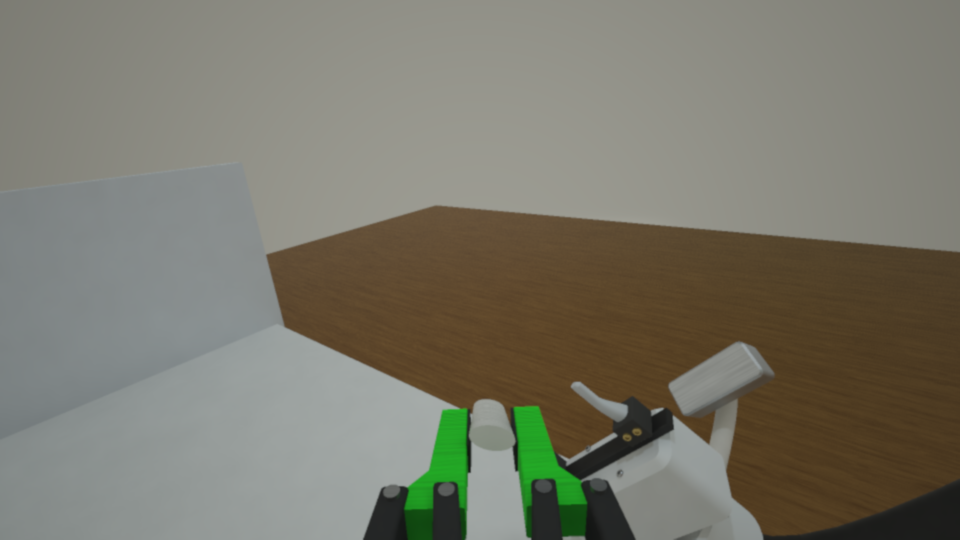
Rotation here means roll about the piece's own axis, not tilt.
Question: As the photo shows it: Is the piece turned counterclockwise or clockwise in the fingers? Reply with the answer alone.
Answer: clockwise
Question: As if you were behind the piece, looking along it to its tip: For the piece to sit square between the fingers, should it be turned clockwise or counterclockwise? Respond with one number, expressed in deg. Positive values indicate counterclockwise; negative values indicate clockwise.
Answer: 10.0
